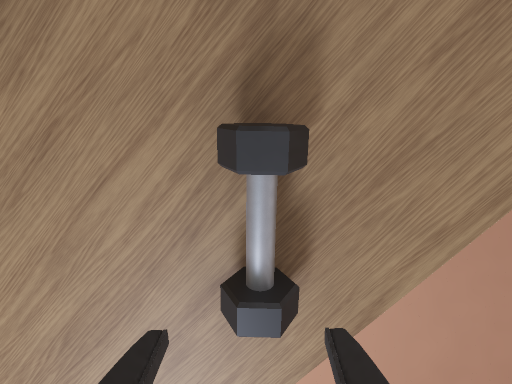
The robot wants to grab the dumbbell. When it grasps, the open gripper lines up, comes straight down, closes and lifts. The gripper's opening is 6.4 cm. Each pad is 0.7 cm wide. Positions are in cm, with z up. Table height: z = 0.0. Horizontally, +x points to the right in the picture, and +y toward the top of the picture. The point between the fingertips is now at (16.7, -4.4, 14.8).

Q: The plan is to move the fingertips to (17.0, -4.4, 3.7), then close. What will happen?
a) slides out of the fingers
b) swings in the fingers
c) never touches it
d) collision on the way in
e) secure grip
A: a

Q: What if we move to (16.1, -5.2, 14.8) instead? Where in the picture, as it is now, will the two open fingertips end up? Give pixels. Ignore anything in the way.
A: (156, 351) and (309, 350)

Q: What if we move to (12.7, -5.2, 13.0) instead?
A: (100, 319) and (231, 318)

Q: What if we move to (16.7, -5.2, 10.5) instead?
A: (194, 289) and (307, 288)
